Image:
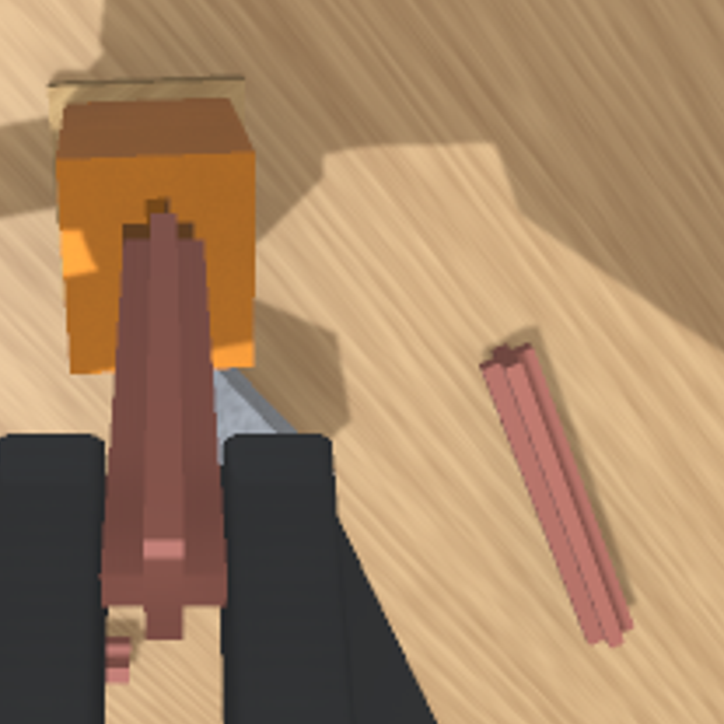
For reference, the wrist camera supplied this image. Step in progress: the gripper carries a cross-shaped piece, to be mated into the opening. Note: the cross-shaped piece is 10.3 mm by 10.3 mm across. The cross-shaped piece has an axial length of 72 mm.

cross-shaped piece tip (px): (163, 251)
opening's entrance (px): (158, 234)
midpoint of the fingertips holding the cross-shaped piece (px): (163, 478)
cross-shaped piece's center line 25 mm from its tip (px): (163, 337)
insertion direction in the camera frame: [-0.04, -0.48, 0.88]
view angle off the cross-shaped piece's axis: 22°
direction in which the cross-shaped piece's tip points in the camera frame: [0.00, -0.56, 0.83]
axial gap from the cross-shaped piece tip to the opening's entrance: 23.5 mm
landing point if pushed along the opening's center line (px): (157, 205)
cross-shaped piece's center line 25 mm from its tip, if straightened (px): (172, 315)

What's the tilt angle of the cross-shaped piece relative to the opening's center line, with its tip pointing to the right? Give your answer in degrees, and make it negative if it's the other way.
3

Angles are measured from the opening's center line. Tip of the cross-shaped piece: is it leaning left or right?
Right.

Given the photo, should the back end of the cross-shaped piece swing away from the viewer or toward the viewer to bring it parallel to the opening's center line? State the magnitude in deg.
toward, 6°

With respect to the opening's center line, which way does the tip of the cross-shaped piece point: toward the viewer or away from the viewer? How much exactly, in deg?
toward, 6°

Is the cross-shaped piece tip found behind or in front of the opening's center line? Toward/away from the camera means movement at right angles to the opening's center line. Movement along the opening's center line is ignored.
in front

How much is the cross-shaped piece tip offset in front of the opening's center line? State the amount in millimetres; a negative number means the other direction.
4.2

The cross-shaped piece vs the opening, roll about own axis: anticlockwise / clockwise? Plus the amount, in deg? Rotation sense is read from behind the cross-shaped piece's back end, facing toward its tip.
clockwise, 2°
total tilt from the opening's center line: 6°
